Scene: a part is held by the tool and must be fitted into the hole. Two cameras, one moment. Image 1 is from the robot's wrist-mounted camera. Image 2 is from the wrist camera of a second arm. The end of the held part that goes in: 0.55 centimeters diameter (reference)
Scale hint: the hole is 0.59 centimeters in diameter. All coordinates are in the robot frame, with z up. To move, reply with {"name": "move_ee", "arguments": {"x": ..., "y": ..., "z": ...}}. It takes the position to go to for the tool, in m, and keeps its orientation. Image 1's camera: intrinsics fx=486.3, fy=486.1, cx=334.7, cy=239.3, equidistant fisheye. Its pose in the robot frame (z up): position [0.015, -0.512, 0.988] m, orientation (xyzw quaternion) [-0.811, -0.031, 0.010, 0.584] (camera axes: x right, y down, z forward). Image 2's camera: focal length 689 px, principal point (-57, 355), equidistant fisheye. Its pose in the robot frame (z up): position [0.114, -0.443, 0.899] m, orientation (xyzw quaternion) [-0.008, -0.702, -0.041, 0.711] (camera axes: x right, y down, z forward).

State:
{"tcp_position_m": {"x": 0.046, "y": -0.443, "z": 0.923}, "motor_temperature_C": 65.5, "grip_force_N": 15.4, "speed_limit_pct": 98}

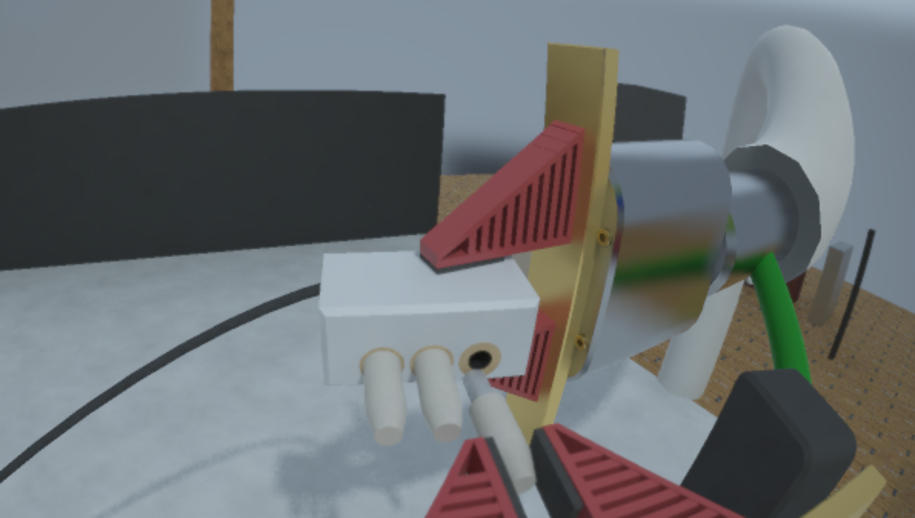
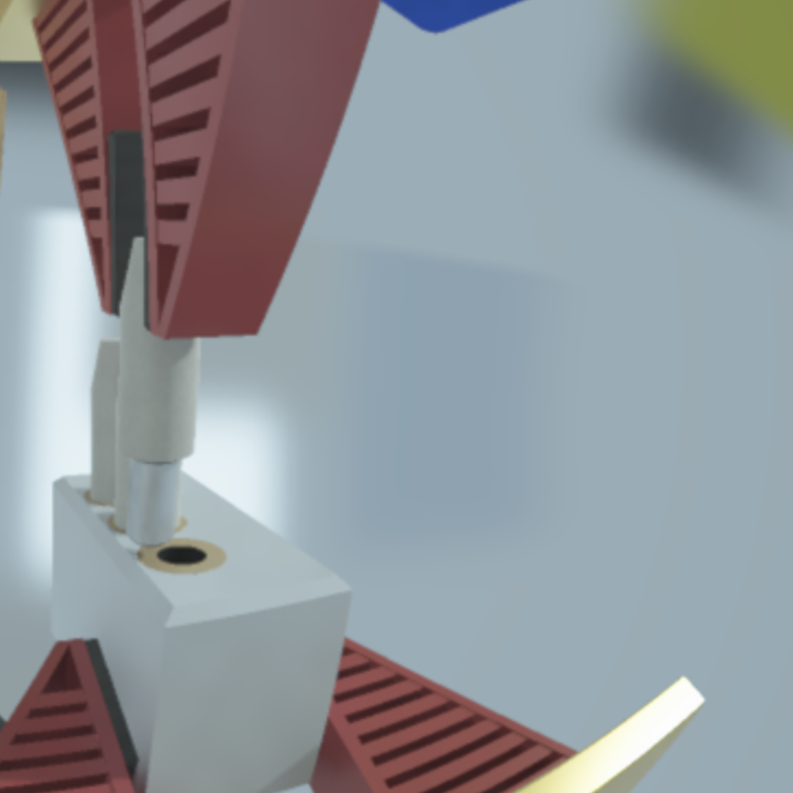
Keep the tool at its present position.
{"name": "move_ee", "arguments": {"x": 0.046, "y": -0.443, "z": 0.923}}
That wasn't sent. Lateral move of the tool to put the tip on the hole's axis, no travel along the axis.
{"name": "move_ee", "arguments": {"x": 0.048, "y": -0.443, "z": 0.926}}
